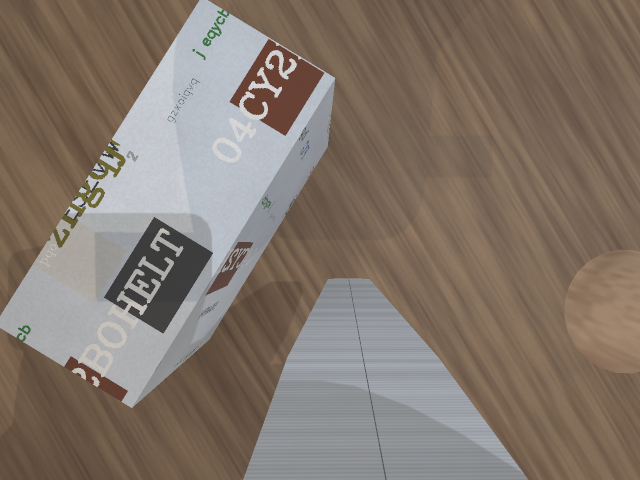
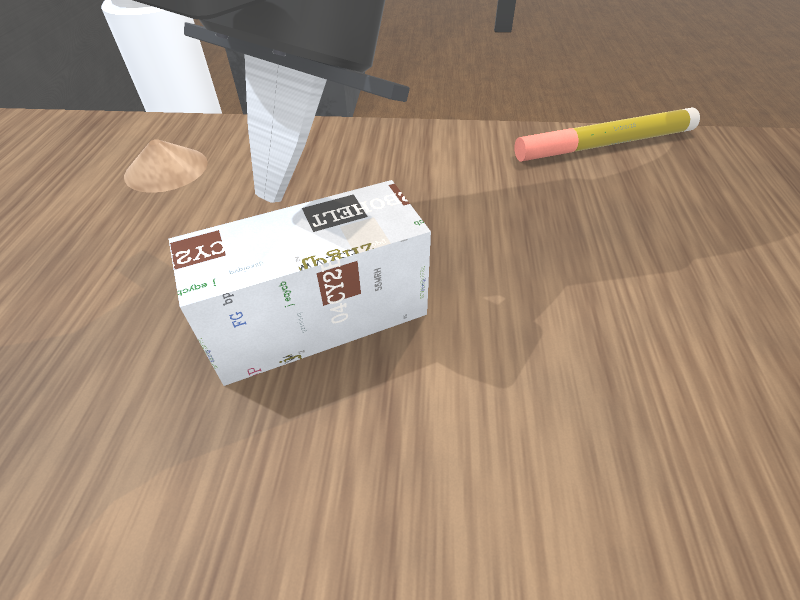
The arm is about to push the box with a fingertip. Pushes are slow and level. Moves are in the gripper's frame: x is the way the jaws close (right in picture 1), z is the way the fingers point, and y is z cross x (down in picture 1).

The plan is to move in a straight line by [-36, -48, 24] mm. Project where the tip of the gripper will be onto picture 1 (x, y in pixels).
[236, 116]

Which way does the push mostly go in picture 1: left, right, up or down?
up

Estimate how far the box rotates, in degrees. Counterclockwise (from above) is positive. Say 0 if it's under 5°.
31

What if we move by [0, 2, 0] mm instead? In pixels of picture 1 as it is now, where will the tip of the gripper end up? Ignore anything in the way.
[347, 289]

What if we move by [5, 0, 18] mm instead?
[357, 257]

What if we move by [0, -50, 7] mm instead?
[354, 111]
